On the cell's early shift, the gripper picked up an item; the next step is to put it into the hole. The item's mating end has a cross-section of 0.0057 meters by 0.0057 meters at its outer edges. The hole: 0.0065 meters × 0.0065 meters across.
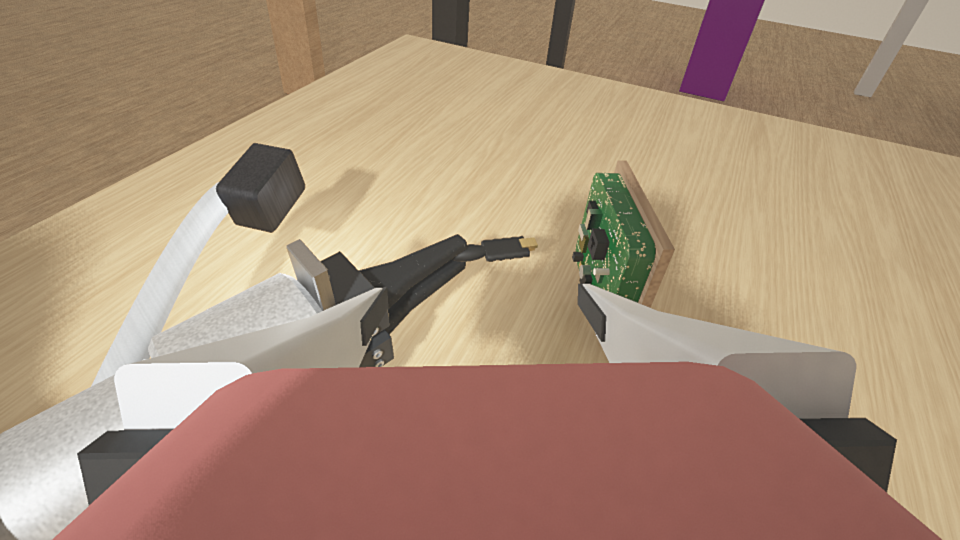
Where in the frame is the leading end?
(535, 245)

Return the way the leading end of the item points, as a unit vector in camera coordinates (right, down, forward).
[0.96, -0.12, 0.25]

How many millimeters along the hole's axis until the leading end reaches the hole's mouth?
29.8 mm

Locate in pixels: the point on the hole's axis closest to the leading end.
(534, 243)

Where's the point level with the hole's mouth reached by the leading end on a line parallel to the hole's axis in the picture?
(593, 246)

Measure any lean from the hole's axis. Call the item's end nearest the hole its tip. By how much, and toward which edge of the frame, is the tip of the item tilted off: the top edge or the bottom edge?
7° toward the top edge

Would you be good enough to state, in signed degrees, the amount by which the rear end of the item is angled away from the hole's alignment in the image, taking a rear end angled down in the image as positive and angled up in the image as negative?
+7°

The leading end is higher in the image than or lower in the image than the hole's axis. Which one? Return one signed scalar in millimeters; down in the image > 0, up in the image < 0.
1.0

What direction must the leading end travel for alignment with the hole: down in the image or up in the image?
Up

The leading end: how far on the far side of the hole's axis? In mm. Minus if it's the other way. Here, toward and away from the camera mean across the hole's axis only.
-1.0

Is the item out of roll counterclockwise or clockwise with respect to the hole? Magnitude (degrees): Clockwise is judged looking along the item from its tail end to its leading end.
Can't tell exactly from this view: probably between 32 deg clockwise and 9 deg counterclockwise. I'd look again from closer, or from another side.

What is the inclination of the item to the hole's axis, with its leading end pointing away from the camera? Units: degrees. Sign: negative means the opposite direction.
10
